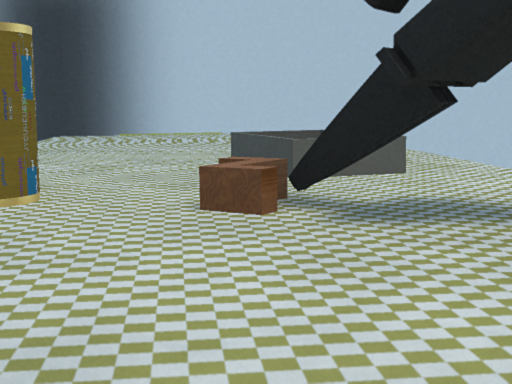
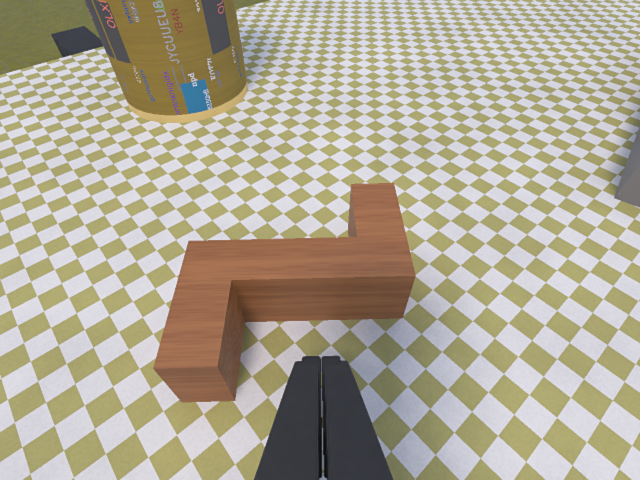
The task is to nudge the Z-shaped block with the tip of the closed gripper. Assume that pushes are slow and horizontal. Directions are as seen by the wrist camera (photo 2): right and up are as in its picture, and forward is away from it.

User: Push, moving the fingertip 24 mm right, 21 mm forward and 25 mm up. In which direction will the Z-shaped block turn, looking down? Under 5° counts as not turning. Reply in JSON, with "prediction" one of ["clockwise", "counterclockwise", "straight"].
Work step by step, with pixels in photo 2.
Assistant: The push goes from (321, 372) to (391, 277).
In photo 2, it goes mostly up.
The center of mass is at (299, 280).
The push's line passes right of the center of mass.
Pushing up, right of the center of mass, turns it counterclockwise.
Answer: {"prediction": "counterclockwise"}

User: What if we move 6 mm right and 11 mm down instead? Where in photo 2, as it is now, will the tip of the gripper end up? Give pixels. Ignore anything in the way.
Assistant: (343, 411)

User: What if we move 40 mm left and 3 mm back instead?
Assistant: (174, 377)

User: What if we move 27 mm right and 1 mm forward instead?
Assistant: (419, 372)

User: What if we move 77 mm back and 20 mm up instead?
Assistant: (325, 468)

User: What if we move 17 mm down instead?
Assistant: (321, 433)
